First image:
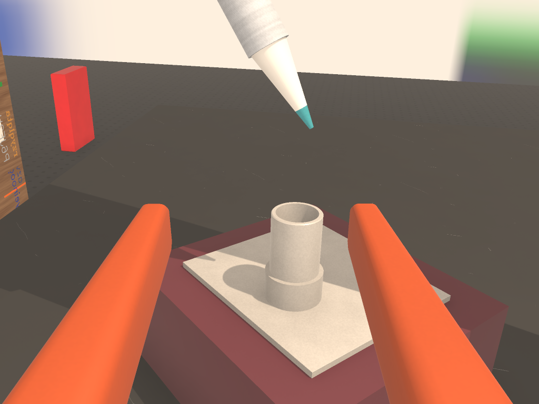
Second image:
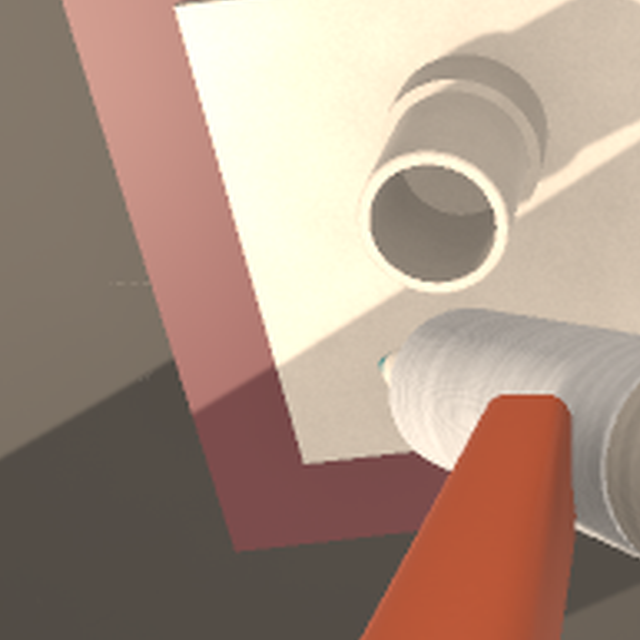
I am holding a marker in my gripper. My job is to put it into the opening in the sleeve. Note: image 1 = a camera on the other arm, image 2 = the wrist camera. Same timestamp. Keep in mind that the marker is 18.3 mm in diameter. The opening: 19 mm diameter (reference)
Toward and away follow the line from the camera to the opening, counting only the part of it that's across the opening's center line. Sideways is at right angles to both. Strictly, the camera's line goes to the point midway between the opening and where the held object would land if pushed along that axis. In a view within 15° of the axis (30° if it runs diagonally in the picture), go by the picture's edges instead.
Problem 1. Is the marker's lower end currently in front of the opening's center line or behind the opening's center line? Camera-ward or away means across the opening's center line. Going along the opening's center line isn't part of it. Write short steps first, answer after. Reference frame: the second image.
The second image: leading end at [385, 363], opening at [432, 224]
The first image: leading end at [311, 128], opening at [297, 212]
Let g be the gap along the axis, d the offset away from the second image's camera, and s the offset to the right in the second image
s ≈ 0.9 mm
In the second image it looks 19.2 mm out along the axis: 0.4 g + 0.91 d = 19.2
In the first image it looks 34.8 mm out along the axis: 0.9 g + 0.08 d + 0.43 s = 34.8
Solving: g = 37.8 mm, d = 4.5 mm
Final answer: Behind

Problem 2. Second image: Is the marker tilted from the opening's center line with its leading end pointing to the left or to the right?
Left

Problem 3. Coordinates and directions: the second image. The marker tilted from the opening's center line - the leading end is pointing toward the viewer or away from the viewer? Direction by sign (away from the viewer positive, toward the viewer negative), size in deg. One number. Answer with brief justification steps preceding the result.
Leading end at [385, 363]
50 mm back along its center line: [508, 401]
If it were straight, that would be at [303, 577]
The difference has a component of 194.0 px toward the viewer
At about 8.11 px/mm, that's 194.0 / 8.11 = 23.9 mm
Its rear end leans asin(23.9 / 50) = 29° that way, so its leading end points away from the viewer
Final answer: 29
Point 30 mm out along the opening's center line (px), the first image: [300, 147]
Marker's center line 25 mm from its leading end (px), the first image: [282, 72]
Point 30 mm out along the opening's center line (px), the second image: [399, 309]
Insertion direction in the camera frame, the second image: [-0.01, -0.46, 0.89]
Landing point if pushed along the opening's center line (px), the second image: [429, 250]
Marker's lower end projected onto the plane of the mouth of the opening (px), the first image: [306, 211]
